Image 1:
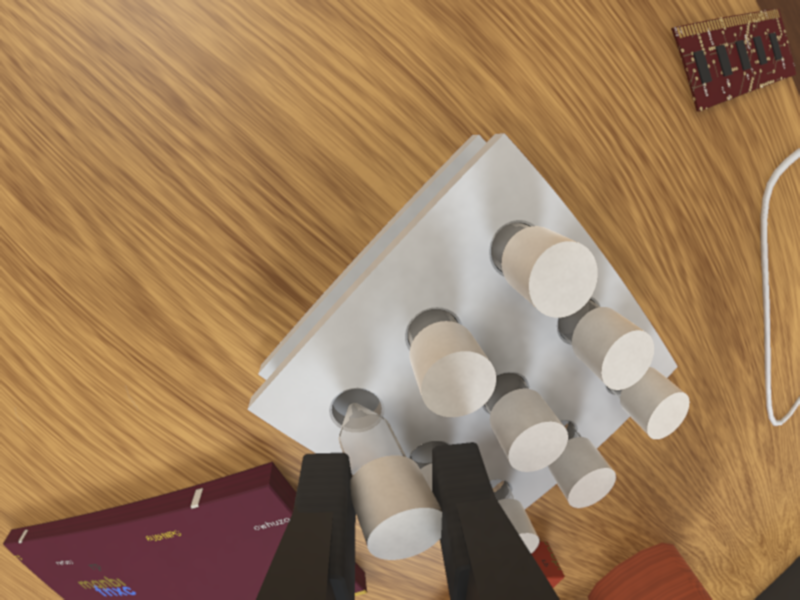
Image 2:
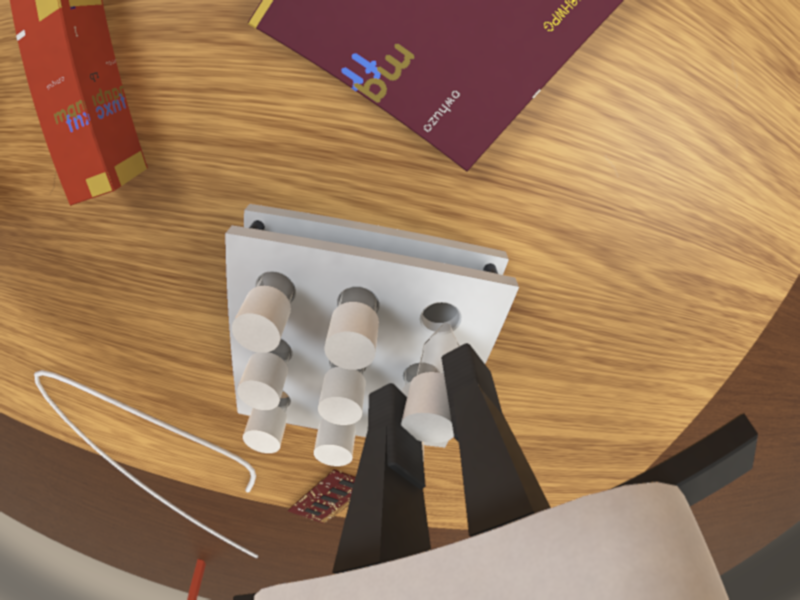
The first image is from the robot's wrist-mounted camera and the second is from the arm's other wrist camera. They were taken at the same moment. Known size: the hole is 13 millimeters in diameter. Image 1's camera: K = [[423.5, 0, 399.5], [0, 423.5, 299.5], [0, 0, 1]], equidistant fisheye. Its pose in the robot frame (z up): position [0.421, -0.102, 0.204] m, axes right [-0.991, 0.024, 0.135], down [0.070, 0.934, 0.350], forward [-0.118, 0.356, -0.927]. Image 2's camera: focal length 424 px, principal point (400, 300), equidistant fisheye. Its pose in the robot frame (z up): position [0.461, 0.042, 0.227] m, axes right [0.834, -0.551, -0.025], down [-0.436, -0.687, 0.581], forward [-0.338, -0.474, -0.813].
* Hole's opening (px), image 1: (356, 411)
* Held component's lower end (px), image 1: (354, 408)
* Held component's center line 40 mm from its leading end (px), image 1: (406, 530)
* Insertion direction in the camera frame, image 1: [-0.14, -0.35, 0.93]
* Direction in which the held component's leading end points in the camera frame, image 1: [-0.31, -0.35, 0.88]
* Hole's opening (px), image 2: (440, 318)
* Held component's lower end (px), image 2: (446, 326)
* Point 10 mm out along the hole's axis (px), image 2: (442, 338)
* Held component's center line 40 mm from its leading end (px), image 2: (429, 425)
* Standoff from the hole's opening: 2.0 mm
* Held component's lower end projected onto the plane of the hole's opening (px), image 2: (445, 322)
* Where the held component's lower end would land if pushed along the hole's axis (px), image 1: (353, 403)

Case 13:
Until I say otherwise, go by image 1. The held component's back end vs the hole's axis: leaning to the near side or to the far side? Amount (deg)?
Far side, 1.3°

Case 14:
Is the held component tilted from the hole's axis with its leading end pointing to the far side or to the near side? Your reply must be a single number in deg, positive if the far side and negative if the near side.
-1.3

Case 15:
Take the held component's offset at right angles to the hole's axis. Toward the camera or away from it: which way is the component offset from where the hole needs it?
Toward

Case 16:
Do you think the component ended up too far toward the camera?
Yes

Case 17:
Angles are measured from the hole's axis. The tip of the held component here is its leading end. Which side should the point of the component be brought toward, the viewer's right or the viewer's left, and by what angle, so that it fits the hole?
The viewer's right, 10.5°

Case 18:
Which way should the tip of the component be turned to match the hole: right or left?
Right

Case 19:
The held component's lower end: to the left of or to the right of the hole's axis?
Left

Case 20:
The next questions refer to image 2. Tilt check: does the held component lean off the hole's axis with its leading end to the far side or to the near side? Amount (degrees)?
Near side, 3.3°
